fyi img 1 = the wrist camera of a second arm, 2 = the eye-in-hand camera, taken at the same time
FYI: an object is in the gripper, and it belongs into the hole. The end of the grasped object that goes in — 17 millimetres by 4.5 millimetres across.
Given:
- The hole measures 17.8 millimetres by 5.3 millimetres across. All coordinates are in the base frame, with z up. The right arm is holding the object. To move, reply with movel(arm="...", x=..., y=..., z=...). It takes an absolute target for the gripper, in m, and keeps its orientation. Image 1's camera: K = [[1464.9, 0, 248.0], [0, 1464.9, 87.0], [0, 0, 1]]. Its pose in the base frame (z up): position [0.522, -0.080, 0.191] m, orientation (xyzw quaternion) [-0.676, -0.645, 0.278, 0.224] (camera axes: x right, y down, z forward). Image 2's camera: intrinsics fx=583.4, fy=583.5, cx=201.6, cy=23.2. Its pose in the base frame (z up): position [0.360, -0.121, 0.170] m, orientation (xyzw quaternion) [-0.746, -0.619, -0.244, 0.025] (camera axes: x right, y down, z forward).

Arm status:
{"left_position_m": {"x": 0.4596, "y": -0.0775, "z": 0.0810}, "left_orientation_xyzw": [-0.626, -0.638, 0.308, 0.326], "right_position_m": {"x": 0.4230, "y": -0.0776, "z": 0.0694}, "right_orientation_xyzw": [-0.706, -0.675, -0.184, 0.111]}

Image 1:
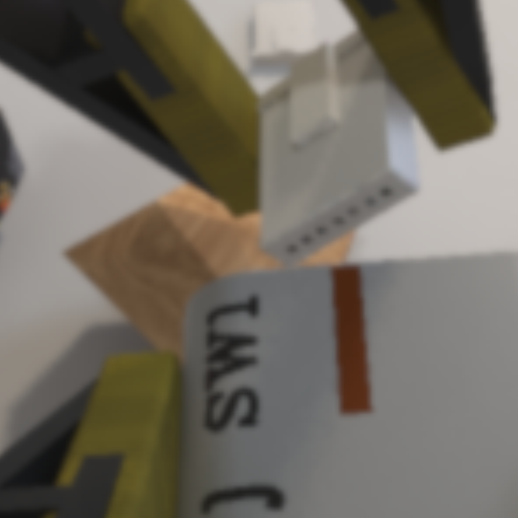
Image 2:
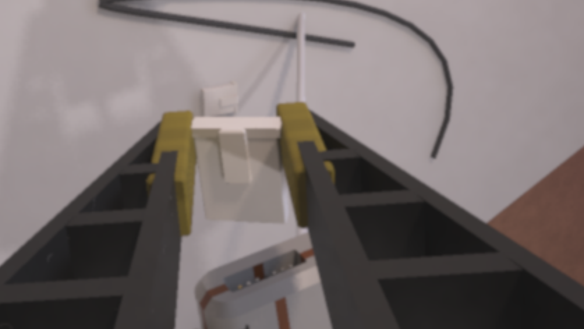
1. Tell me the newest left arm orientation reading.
[-0.626, -0.638, 0.308, 0.326]
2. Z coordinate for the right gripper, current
0.0694 m
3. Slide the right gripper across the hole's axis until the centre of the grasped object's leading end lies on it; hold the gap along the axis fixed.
movel(arm="right", x=0.4227, y=-0.0766, z=0.0719)
